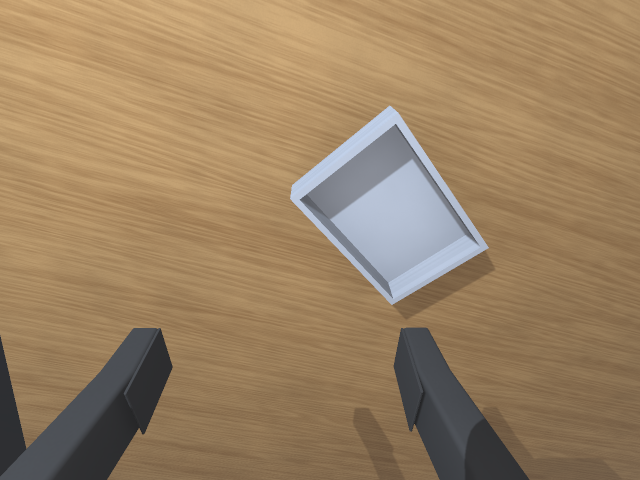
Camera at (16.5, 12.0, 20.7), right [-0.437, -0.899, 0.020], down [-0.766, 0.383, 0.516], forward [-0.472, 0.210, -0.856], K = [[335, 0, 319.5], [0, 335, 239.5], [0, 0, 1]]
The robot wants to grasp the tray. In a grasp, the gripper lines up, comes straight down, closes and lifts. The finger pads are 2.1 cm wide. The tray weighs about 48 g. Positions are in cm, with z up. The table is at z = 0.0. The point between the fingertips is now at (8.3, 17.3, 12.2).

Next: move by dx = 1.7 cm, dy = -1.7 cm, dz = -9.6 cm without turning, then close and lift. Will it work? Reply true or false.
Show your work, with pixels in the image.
Open fingertips: (233, 187) and (379, 189)
Their height above the table: 2.6 cm
Way in: clear.
Between the pads: nothing. They close 0.4 cm short of it.
Answer: false

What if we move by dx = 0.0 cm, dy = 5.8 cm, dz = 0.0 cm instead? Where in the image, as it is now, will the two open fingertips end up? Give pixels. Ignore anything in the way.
(50, 393) and (261, 392)

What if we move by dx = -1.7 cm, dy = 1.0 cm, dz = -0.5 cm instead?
(179, 371) and (384, 371)

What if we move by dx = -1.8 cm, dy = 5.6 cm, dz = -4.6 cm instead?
(138, 333) and (293, 333)

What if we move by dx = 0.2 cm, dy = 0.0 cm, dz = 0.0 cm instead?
(163, 344) and (395, 344)

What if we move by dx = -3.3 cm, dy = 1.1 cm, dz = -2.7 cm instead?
(214, 353) and (387, 353)

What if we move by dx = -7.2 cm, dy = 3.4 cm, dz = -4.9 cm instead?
(228, 374) and (364, 373)

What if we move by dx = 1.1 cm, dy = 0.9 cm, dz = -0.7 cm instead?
(134, 322) and (359, 322)

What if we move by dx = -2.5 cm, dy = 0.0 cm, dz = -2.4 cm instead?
(221, 339) and (403, 339)
